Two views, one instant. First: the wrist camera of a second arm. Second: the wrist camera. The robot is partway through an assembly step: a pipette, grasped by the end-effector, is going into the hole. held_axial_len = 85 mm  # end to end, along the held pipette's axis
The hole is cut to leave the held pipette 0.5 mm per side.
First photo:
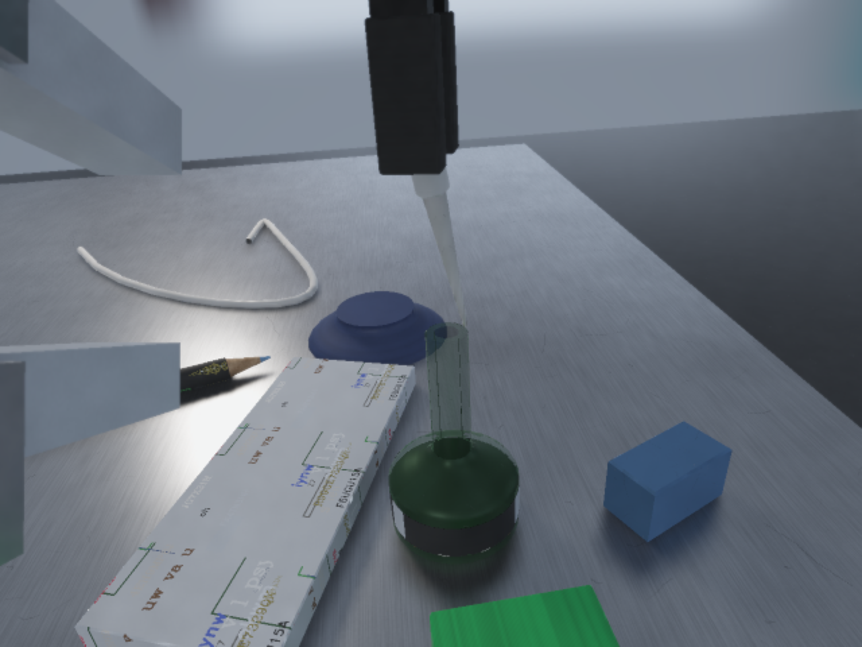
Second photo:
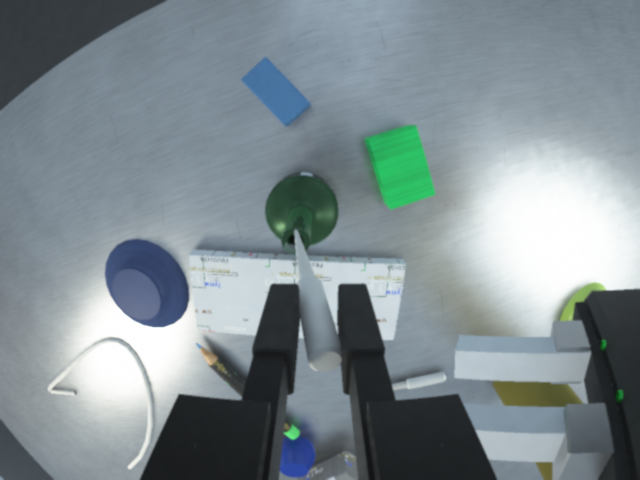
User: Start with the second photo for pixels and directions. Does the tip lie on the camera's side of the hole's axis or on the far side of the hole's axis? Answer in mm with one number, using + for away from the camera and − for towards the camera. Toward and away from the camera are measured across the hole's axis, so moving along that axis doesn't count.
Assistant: -6.5
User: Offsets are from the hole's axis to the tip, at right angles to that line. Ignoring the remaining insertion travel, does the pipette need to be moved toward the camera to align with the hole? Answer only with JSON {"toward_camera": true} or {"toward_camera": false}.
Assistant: {"toward_camera": false}
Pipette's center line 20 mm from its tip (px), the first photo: x=453, y=274
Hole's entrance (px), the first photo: x=446, y=332
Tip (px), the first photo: x=465, y=325
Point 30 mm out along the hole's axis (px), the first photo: x=442, y=247
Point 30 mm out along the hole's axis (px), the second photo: x=290, y=264
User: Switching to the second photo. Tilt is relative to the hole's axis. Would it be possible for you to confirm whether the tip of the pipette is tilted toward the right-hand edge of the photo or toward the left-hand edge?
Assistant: It is tilted toward the left-hand edge.
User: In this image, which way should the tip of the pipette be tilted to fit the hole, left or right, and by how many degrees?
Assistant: Right, 10.5 degrees
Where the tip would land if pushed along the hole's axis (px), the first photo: x=465, y=333
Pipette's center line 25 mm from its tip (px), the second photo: x=301, y=255
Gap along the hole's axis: 3.0 mm
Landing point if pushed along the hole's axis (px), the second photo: x=296, y=228
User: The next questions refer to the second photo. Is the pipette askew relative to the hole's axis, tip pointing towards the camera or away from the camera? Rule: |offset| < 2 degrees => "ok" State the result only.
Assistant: Towards
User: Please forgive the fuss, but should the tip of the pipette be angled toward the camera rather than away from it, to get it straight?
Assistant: No
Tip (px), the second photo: x=295, y=230
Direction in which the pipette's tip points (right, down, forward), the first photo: [0.22, 0.79, 0.57]
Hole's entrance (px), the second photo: x=295, y=241
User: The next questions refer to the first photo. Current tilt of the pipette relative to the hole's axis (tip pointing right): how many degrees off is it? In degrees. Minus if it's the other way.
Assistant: 9.6
